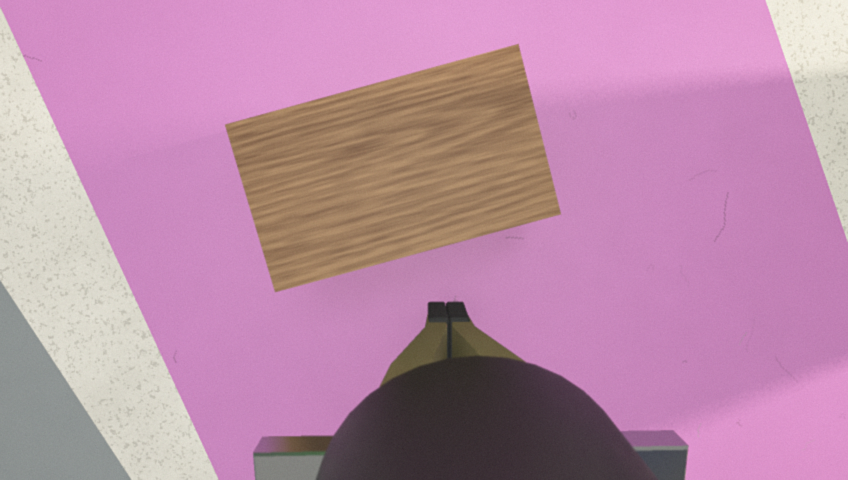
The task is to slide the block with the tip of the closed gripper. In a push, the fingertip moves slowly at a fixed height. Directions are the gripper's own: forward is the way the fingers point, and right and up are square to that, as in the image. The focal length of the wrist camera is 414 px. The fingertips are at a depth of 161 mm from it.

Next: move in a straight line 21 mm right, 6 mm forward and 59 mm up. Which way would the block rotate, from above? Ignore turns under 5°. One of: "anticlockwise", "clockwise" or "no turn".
anticlockwise

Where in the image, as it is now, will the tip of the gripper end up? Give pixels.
(500, 177)

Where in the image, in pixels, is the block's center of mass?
(398, 176)

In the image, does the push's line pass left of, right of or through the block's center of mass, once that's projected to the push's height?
Right of it
